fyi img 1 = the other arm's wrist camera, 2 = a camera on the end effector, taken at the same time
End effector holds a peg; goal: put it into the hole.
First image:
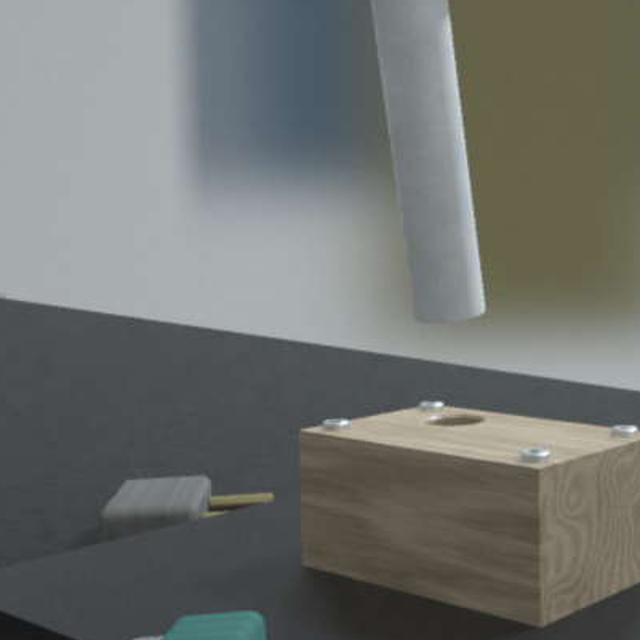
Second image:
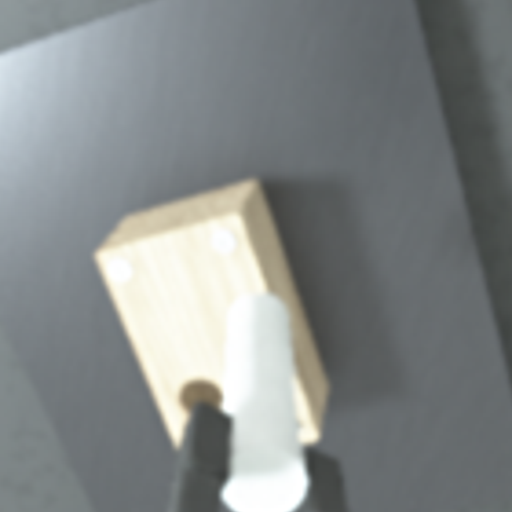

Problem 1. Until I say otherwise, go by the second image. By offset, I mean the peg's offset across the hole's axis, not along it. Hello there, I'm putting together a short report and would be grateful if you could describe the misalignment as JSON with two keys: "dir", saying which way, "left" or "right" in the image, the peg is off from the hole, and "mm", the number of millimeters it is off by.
{"dir": "right", "mm": 6}
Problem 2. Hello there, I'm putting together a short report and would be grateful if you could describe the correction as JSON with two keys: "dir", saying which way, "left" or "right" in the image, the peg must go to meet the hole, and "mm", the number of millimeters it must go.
{"dir": "left", "mm": 6}
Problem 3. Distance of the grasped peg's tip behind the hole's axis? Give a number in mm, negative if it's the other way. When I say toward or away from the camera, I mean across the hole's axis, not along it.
-44
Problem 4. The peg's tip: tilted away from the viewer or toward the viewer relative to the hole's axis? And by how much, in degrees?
away, 7.4 deg
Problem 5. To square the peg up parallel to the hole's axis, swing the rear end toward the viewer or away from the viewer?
away
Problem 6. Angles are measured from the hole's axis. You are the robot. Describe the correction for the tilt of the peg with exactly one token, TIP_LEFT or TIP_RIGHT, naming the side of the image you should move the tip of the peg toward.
TIP_RIGHT
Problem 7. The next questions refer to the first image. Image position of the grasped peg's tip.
[450, 313]
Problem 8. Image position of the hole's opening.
[453, 420]
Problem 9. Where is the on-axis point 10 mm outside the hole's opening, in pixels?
[452, 376]
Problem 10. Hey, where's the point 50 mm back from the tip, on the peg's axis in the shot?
[415, 43]
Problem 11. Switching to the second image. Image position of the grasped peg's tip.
[259, 319]
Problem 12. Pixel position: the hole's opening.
[202, 400]
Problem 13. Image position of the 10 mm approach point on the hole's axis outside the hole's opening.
[194, 418]
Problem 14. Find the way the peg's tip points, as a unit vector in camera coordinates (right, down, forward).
[0.00, -0.40, 0.92]
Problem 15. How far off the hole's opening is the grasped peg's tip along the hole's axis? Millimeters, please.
28 mm
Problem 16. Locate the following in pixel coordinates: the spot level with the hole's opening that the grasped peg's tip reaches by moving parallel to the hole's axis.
[276, 273]
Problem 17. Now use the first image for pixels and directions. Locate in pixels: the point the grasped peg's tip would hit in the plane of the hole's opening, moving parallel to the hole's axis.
[452, 461]
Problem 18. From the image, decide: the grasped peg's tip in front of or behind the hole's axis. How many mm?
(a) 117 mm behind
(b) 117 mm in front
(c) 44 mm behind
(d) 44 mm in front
d
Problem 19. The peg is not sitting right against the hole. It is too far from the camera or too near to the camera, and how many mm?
Too near to the camera, by 44 mm.
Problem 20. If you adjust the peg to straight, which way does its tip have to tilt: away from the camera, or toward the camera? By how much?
Toward the camera, 8.2 degrees
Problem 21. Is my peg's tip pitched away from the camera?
Yes.
